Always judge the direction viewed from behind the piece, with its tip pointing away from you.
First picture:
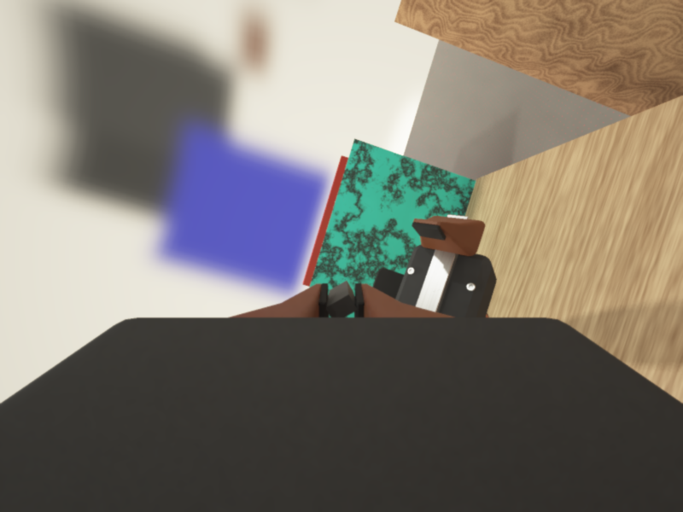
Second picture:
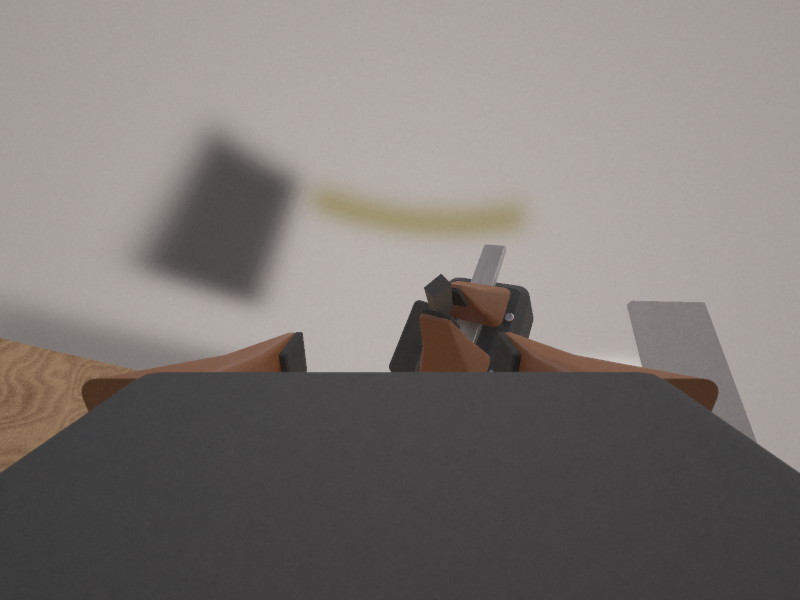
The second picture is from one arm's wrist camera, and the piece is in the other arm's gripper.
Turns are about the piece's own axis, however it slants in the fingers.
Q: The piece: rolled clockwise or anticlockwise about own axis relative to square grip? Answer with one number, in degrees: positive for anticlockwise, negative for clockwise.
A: 30

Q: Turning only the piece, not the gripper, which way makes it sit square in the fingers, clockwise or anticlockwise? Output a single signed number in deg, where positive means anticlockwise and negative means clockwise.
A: -30
